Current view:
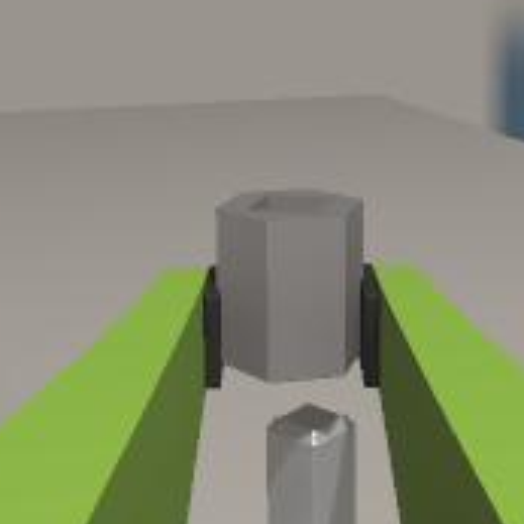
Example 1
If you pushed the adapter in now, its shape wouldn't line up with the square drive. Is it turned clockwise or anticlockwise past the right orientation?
It's turned anticlockwise past it.
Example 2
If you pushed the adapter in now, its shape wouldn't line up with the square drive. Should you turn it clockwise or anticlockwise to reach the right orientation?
Turn it clockwise.
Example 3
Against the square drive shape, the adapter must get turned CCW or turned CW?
CW
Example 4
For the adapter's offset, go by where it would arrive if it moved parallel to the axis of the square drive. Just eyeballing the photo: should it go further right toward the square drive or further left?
It should go further right.
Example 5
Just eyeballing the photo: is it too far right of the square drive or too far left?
It's too far left.
